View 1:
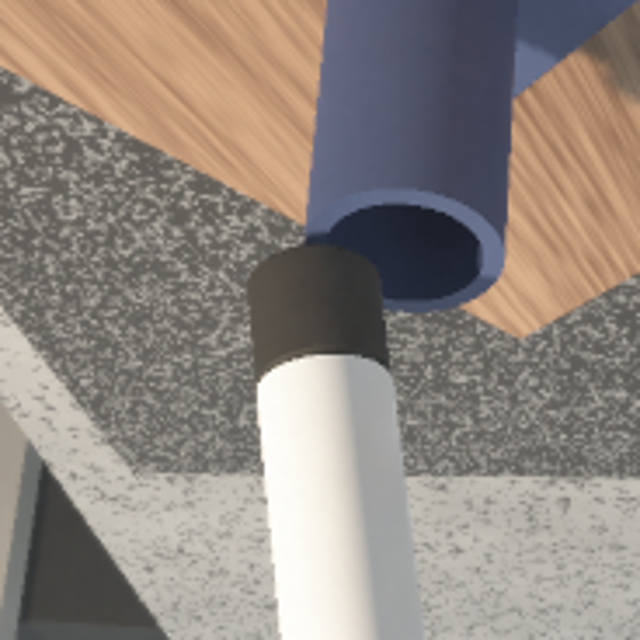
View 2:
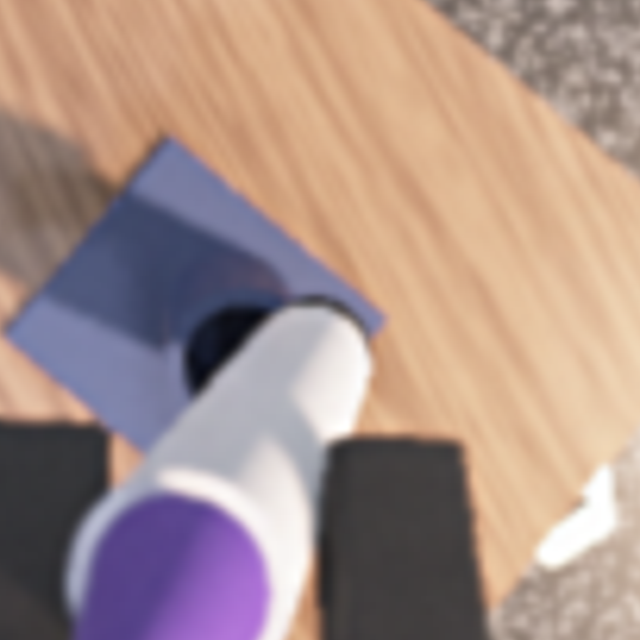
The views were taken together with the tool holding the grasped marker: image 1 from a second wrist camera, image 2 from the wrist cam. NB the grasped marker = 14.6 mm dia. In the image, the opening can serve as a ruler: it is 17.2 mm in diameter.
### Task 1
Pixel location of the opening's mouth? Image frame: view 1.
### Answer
(404, 255)
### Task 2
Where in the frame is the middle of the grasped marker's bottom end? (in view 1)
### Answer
(312, 278)
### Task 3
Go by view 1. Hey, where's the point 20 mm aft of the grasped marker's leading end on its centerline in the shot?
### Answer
(331, 446)
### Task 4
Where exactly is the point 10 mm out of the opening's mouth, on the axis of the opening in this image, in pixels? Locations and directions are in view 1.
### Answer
(398, 338)
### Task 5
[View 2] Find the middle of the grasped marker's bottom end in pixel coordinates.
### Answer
(318, 348)
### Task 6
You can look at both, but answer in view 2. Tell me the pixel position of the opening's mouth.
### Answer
(243, 366)
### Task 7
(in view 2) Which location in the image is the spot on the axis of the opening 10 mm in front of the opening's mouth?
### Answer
(247, 381)
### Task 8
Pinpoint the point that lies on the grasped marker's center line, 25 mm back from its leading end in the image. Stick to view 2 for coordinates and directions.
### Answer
(300, 379)
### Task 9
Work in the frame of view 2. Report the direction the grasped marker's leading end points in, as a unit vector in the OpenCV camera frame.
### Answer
[0.14, 0.08, 0.99]
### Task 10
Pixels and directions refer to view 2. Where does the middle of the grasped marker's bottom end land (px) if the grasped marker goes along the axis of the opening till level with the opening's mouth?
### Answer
(316, 346)
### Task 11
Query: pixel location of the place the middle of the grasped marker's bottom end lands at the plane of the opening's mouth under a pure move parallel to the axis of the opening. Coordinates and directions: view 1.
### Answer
(313, 266)
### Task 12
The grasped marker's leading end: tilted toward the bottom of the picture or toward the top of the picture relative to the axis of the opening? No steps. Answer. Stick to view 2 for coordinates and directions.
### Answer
Down
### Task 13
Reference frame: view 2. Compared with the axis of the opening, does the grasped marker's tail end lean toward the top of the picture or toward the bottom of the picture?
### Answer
Up
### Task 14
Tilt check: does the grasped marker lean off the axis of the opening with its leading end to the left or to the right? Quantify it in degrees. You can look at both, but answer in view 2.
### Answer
10° right
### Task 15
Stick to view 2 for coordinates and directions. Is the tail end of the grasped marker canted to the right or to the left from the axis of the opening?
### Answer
Left
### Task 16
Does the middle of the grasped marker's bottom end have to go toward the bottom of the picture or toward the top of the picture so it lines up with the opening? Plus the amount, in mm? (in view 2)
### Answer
2.6 mm down
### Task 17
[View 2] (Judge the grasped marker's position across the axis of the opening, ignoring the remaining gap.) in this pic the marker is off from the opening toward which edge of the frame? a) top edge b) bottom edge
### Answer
a
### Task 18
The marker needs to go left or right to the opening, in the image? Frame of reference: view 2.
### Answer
Left
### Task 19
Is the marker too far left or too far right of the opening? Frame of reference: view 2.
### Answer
right
